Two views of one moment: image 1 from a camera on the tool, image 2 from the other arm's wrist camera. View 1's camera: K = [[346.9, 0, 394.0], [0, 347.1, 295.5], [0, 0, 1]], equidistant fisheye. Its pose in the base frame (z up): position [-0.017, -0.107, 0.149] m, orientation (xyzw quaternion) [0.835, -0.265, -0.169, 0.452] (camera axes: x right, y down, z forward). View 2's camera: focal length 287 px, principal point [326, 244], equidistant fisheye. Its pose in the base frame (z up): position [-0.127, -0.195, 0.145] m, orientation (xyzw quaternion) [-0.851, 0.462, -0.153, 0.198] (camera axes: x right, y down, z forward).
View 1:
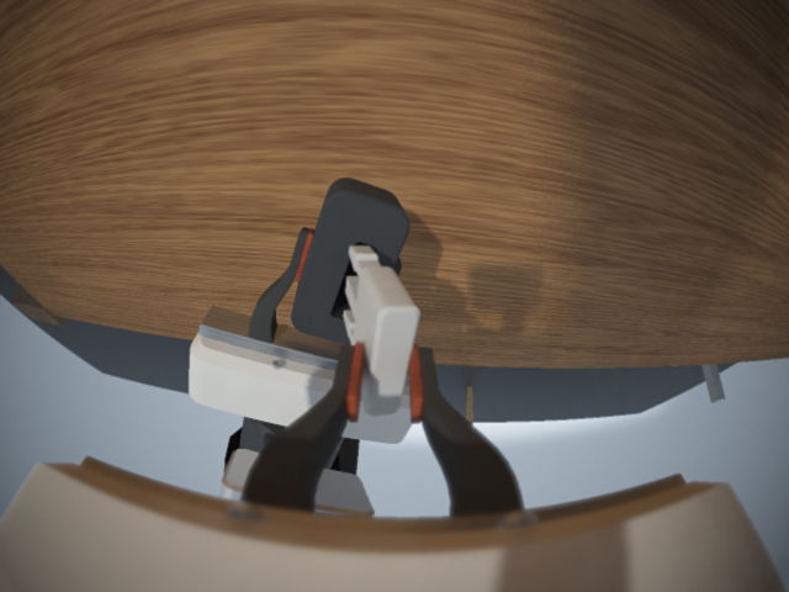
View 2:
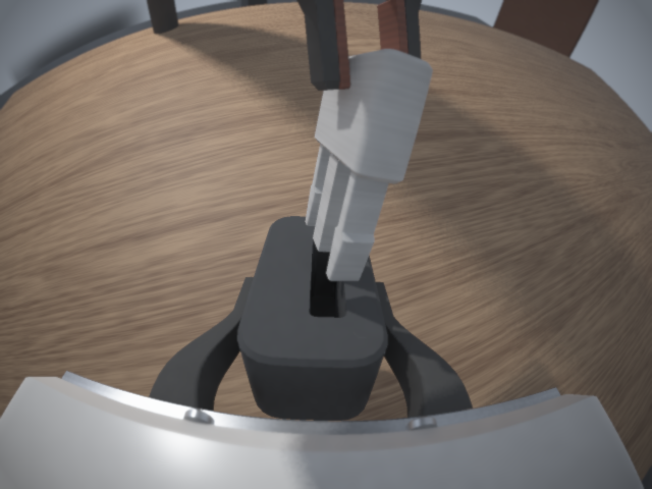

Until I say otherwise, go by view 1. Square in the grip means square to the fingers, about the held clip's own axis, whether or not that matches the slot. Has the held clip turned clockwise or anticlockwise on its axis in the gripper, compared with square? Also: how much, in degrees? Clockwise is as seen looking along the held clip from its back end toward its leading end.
6° clockwise

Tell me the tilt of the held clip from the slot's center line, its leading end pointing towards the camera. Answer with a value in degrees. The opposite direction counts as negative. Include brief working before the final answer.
If it were straight, the held clip would be seen about 28° from end-on
It's seen about 30° from end-on
Its back end leans 30 - 28 = 2° further from the camera, so its leading end points nearer to the camera
Final answer: 2

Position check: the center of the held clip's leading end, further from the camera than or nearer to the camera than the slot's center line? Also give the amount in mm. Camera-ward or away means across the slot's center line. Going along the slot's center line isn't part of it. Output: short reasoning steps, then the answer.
View 1: leading end at [356, 283], slot at [352, 283]
View 2: leading end at [328, 246], slot at [327, 271]
Let g be the gap along the axis, d the offset away from view 1's camera, and s the offset to the right in view 1
s ≈ 1.3 mm
In view 1 it looks 0.1 mm out along the axis: 0.46 g + 0.89 d - 0.01 s = 0.1
In view 2 it looks 6.6 mm out along the axis: 0.8 g - 0.55 d + 0.25 s = 6.6
Solving: g = 5.9 mm, d = -2.9 mm
Final answer: 2.9 mm nearer

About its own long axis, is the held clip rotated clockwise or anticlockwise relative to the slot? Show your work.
Across its leading end, its midline runs from [346, 283] to [366, 283]
Matched to the slot, that would run from [346, 281] to [365, 285]
So it's rolled about 14° anticlockwise
Final answer: anticlockwise
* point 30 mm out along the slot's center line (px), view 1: [355, 327]
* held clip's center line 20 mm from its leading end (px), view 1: [367, 312]
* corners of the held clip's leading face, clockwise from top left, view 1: [349, 245], [370, 246], [362, 317], [343, 317]
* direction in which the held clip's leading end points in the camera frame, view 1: [-0.28, -0.49, 0.83]
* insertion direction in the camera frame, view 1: [-0.13, -0.49, 0.86]
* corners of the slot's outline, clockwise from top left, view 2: [312, 238], [340, 239], [347, 317], [308, 316]
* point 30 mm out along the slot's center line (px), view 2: [334, 160]
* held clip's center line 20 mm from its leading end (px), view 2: [345, 174]
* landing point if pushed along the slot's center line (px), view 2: [327, 264]
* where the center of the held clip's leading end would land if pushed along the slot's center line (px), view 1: [355, 276]
